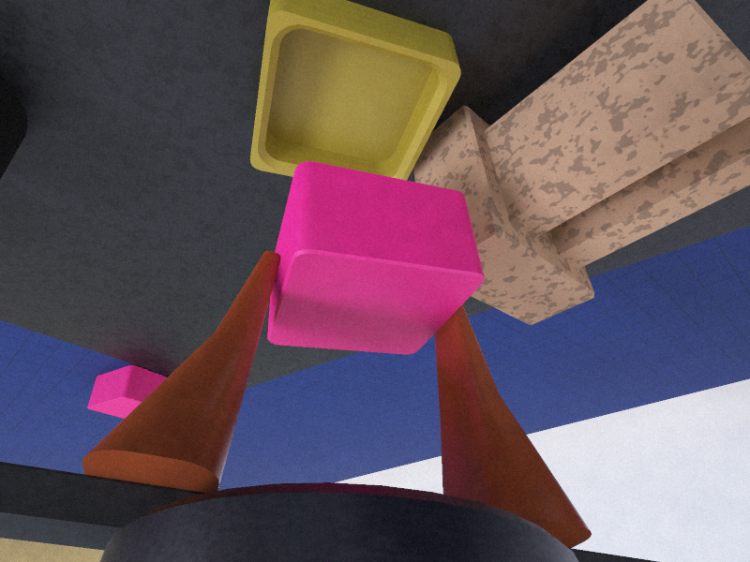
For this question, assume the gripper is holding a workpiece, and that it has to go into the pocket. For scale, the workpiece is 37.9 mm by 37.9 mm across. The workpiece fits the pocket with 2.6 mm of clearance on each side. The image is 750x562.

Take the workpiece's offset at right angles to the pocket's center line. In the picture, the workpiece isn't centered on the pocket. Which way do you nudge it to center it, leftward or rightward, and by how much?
Leftward, 3.0 mm
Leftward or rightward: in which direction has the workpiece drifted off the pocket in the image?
Rightward
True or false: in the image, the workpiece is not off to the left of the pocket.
True
